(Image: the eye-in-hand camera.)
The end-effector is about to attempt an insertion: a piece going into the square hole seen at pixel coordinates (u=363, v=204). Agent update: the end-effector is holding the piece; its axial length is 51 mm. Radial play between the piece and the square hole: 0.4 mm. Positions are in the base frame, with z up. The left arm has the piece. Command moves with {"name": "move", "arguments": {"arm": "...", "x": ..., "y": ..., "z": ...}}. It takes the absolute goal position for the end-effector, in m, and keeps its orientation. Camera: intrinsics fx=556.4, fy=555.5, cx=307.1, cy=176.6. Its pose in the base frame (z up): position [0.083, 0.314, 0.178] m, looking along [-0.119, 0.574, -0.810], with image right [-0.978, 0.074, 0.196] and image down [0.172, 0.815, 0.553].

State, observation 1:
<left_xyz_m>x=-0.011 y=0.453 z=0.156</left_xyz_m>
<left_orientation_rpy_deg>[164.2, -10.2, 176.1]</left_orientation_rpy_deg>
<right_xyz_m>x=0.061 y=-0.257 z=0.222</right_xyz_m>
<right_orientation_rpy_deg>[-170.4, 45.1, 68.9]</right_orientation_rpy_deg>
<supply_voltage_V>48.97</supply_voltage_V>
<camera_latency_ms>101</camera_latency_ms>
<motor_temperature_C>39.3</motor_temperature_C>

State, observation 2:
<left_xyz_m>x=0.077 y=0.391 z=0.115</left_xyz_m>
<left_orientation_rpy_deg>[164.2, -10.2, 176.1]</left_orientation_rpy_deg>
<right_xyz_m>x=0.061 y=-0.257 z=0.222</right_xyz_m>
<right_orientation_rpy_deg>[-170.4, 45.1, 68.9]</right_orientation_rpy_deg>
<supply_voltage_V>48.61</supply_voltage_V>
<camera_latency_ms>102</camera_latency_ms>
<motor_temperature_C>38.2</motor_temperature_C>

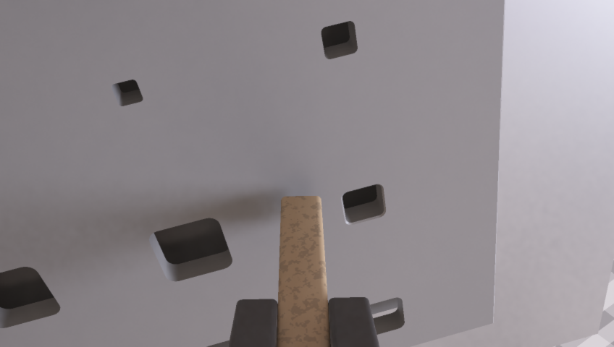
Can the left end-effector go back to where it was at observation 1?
{"name": "move", "arguments": {"arm": "left", "x": -0.011, "y": 0.453, "z": 0.156}}

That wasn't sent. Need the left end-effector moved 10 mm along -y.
{"name": "move", "arguments": {"arm": "left", "x": 0.077, "y": 0.381, "z": 0.115}}

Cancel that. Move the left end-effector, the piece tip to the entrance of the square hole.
{"name": "move", "arguments": {"arm": "left", "x": 0.062, "y": 0.396, "z": 0.112}}
